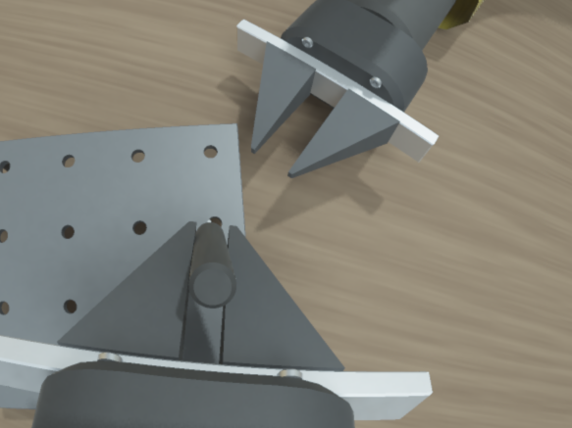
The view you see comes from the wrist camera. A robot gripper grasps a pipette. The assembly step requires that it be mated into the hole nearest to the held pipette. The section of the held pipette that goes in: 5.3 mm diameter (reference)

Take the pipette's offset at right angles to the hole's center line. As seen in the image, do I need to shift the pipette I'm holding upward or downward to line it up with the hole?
downward

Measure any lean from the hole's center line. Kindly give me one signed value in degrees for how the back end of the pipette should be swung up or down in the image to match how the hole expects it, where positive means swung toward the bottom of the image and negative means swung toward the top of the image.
-17°

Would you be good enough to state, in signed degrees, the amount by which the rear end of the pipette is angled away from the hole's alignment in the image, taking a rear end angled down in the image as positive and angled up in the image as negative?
+17°

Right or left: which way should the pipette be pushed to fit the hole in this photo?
It should be pushed to the right.
